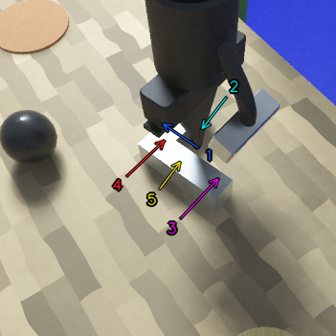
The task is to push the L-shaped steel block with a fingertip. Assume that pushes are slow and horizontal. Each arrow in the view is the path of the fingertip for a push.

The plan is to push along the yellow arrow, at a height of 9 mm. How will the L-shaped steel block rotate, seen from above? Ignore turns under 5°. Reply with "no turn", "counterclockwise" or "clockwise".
no turn
